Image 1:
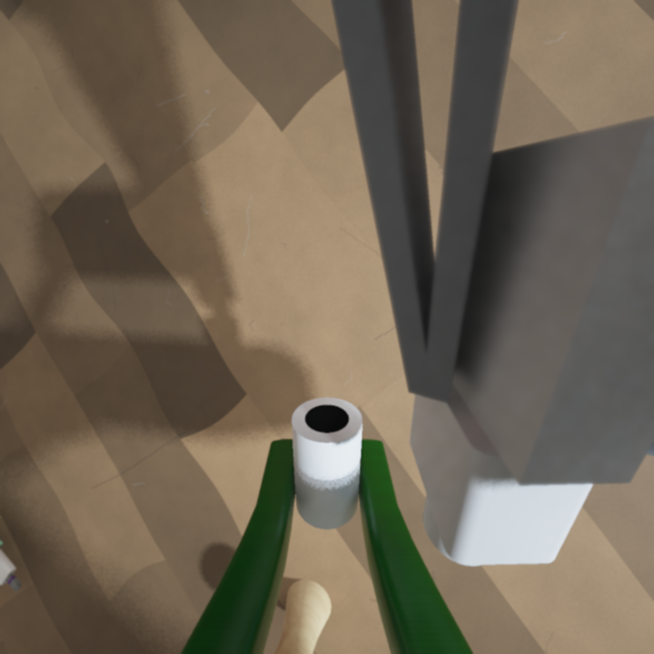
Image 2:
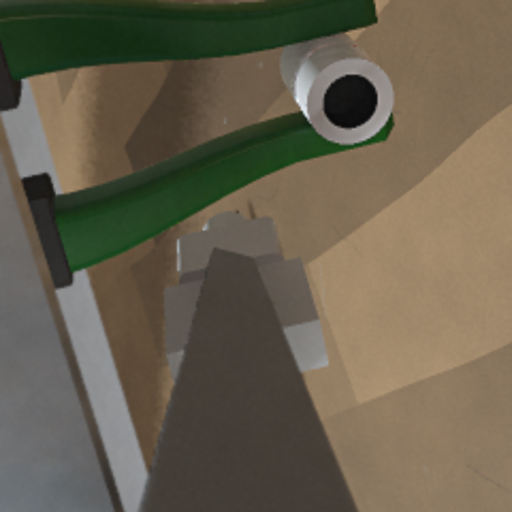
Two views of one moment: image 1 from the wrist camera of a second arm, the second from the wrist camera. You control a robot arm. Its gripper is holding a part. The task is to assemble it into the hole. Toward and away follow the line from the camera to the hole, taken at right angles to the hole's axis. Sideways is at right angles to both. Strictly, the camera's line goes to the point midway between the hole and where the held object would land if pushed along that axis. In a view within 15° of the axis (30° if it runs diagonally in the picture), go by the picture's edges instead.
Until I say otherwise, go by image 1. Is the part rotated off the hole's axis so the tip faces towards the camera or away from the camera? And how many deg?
Away, 4.7°

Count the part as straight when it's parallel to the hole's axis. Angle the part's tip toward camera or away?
toward

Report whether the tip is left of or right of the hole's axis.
Right

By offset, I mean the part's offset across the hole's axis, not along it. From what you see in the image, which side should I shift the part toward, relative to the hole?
The left

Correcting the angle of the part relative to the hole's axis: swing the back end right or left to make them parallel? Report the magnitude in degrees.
Right, 1.0°

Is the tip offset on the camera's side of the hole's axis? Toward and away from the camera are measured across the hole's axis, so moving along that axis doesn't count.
Yes

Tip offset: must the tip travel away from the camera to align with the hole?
Yes
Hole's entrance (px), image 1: (326, 417)
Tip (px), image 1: (457, 528)
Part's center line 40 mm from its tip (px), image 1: (549, 160)
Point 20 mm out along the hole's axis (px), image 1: (326, 325)
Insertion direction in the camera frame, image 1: [0.00, 0.94, 0.35]
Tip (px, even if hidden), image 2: (227, 234)
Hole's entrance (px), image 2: (350, 101)
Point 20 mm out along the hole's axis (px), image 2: (384, 144)
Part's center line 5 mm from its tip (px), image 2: (229, 247)
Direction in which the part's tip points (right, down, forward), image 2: [-0.11, -0.36, 0.93]
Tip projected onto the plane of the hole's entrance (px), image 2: (226, 230)
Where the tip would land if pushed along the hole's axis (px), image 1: (455, 538)
